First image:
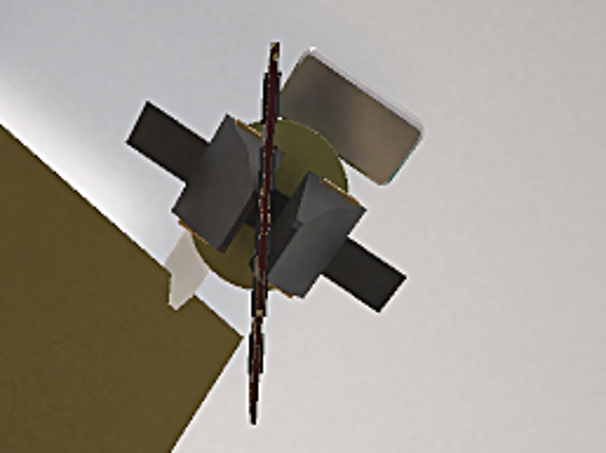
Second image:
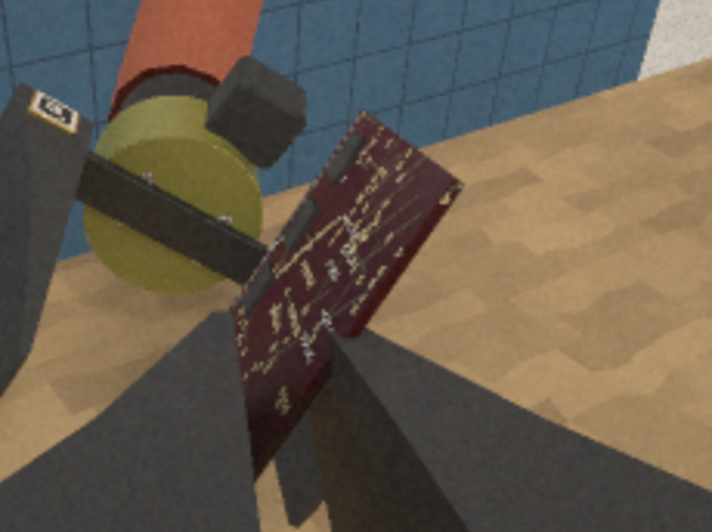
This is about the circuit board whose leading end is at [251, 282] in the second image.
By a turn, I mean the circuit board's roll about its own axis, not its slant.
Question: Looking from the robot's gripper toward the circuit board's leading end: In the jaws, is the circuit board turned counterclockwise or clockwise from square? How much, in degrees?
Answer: clockwise, 32.0 degrees
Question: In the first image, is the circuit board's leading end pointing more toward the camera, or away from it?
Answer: toward
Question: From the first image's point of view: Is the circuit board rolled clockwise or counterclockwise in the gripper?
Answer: counterclockwise
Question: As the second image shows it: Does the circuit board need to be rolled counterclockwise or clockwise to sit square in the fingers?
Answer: counterclockwise
